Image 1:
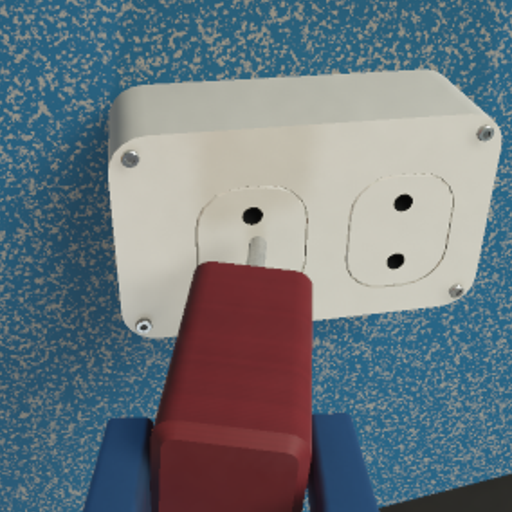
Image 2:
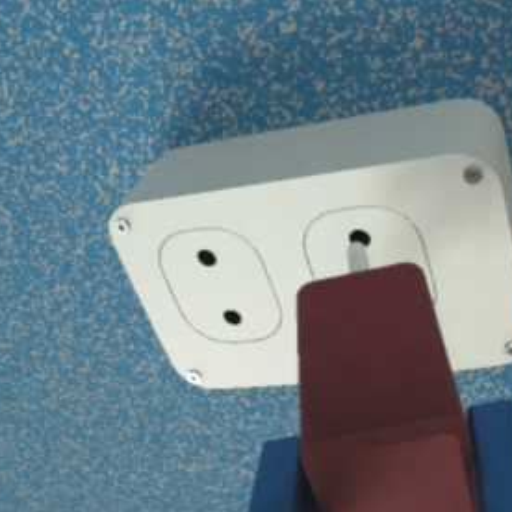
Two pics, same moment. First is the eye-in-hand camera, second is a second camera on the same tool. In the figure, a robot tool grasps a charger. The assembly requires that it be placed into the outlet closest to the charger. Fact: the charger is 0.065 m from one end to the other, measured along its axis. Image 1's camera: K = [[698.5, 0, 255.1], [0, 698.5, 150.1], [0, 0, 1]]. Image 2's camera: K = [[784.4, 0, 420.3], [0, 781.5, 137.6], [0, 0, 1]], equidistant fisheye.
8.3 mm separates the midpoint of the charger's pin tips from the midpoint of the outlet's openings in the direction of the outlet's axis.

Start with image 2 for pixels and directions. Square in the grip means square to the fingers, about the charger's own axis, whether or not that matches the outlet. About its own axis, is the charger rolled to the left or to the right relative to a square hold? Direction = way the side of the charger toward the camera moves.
right
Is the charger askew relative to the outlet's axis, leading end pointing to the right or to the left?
left
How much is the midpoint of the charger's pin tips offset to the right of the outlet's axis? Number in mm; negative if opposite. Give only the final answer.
-1
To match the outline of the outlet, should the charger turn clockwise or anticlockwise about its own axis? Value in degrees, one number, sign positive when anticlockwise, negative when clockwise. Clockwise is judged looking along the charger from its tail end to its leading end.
4
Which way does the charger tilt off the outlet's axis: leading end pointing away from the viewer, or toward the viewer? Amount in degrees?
away, 6°
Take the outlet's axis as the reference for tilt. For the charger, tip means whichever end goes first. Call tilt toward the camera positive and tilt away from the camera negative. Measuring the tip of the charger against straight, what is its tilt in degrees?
-6°
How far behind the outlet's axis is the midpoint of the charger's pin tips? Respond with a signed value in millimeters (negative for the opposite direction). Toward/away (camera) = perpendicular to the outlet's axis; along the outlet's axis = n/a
-2
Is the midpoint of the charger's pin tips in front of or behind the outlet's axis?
in front
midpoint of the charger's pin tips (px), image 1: (255, 273)
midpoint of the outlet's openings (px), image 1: (252, 246)
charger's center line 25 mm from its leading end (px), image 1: (246, 342)
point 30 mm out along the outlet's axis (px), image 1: (275, 324)
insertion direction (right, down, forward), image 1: [-0.18, -0.46, 0.87]
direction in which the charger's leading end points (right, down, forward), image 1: [0.08, -0.44, 0.89]
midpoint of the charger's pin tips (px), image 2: (364, 283)
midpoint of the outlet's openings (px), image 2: (370, 271)
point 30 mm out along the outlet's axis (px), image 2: (347, 353)
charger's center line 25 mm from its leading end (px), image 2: (375, 352)
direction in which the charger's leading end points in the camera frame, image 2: [-0.15, -0.40, 0.91]
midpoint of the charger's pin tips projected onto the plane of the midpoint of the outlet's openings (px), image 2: (370, 263)
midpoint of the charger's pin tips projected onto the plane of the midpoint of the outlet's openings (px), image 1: (249, 254)
